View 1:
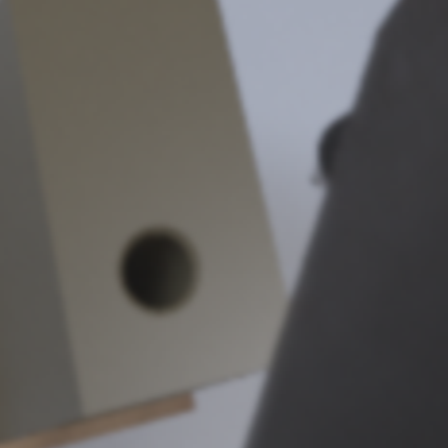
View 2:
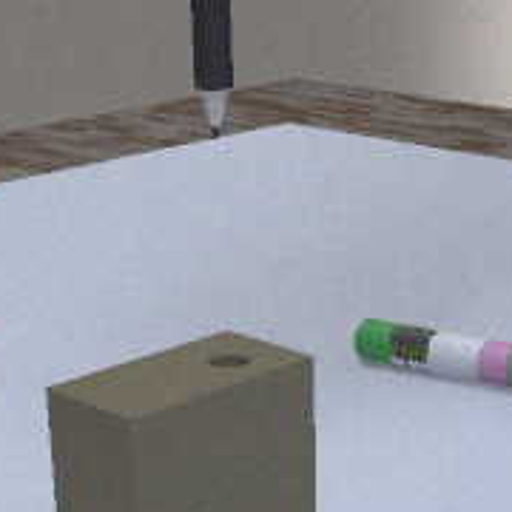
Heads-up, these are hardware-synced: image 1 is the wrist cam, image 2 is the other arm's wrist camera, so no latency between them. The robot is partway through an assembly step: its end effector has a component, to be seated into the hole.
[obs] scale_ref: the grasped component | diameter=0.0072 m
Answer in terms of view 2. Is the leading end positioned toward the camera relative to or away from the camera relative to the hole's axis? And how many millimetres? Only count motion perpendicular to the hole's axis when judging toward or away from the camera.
0.0 mm
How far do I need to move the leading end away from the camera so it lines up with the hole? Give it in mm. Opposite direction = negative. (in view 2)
0.0
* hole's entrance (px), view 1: [159, 270]
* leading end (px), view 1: [314, 181]
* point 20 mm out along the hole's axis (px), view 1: [219, 238]
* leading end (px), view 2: [215, 138]
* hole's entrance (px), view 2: [229, 359]
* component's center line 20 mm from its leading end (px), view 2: [211, 29]
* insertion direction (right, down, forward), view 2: [0.03, 0.92, 0.38]
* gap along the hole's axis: 43.9 mm
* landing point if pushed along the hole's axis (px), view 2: [223, 359]
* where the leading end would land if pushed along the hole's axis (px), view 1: [164, 261]
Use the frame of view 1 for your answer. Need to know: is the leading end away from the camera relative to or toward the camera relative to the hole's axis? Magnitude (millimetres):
away, 0.9 mm
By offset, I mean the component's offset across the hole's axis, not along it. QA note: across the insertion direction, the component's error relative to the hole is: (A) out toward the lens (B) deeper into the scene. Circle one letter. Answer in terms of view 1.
B
